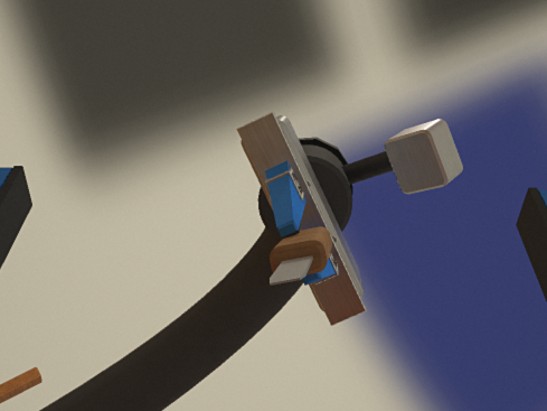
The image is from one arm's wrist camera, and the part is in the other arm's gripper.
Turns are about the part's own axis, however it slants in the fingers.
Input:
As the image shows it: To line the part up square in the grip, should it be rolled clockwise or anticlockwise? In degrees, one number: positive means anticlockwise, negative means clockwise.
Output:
13
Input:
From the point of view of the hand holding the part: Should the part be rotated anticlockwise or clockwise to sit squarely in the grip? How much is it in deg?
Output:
13° clockwise
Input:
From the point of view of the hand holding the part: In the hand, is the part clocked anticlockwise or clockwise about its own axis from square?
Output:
anticlockwise
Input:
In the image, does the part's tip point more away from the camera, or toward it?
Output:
toward
